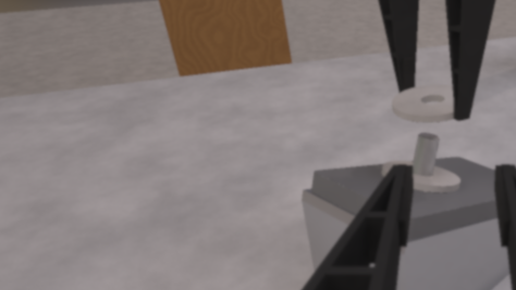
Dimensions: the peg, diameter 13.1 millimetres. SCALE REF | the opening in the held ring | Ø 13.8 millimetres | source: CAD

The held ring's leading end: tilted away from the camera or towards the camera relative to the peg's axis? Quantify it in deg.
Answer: 15° away
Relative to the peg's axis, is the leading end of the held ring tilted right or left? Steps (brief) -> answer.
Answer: Leading end at (433, 106)
10 mm back along its center line: (432, 89)
If it were straight, that would be at (436, 89)
The difference has a component of 4.2 px left
At about 1.74 px/mm, that's 4.2 / 1.74 = 2.4 mm
Its tail end leans asin(2.4 / 10) = 14° that way, so its leading end points right
=> Right
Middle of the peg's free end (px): (429, 134)
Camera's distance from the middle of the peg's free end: 33.1 cm
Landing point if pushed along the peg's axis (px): (427, 134)
